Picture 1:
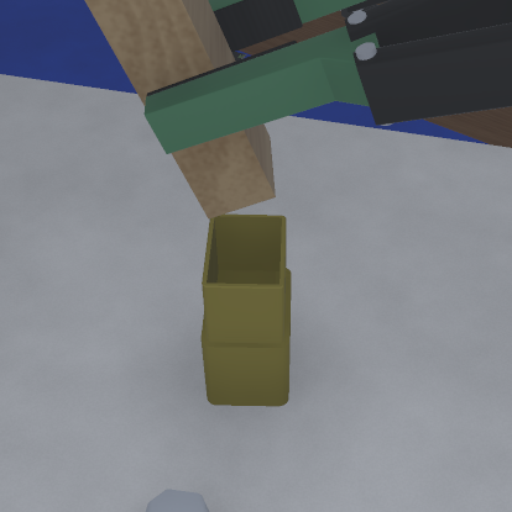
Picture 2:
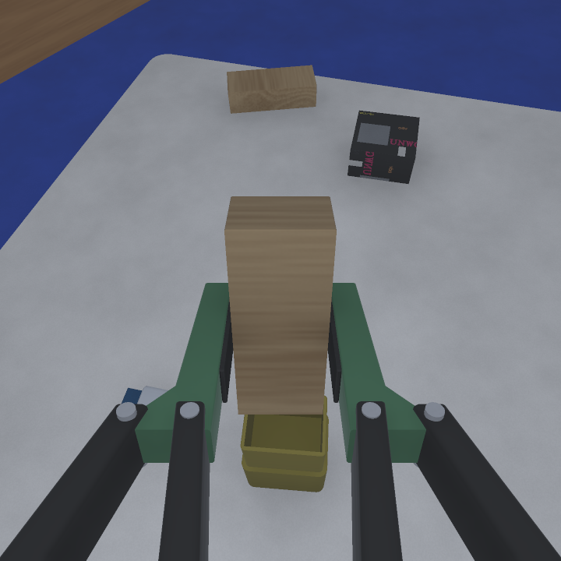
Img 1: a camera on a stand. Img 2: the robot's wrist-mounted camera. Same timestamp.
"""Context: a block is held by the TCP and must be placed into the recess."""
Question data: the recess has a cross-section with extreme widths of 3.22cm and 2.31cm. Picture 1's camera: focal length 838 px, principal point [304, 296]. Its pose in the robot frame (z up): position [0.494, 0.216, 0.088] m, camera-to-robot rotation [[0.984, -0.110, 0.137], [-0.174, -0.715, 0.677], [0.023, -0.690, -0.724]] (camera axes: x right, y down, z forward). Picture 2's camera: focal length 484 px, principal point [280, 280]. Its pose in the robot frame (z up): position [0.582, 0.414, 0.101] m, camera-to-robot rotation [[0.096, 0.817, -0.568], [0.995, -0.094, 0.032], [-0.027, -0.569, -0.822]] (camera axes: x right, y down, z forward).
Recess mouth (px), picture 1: [245, 248]
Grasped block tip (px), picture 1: [240, 177]
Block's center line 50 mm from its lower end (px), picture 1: [168, 34]
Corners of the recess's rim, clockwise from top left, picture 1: [214, 216], [281, 217], [279, 284], [206, 283]
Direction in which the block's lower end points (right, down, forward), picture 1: [0.33, 0.65, 0.69]
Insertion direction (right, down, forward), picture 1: [-0.02, 0.69, 0.72]
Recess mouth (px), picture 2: [284, 421]
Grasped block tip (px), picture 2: [280, 392]
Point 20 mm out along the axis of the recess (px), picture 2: [283, 404]
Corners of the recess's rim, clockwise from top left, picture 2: [250, 392], [323, 398], [322, 452], [243, 446]
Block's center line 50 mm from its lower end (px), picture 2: [280, 283]
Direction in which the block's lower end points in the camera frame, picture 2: [0.00, 0.82, 0.57]
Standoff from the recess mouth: 31 mm
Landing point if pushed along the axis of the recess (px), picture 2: [282, 419]
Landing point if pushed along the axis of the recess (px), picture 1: [243, 251]

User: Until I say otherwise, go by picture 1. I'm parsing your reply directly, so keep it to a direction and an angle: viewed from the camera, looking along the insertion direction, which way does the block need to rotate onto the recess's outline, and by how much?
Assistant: clockwise 5°

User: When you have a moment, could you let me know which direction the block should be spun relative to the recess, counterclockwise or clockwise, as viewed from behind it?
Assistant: Clockwise

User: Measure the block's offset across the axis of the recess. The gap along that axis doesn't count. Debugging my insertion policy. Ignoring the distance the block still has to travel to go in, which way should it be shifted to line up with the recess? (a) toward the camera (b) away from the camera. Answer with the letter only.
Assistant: b

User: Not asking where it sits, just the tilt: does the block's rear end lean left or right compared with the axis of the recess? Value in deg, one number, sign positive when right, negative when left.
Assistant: -20

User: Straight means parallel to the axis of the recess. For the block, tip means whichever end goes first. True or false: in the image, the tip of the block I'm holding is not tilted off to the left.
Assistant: True
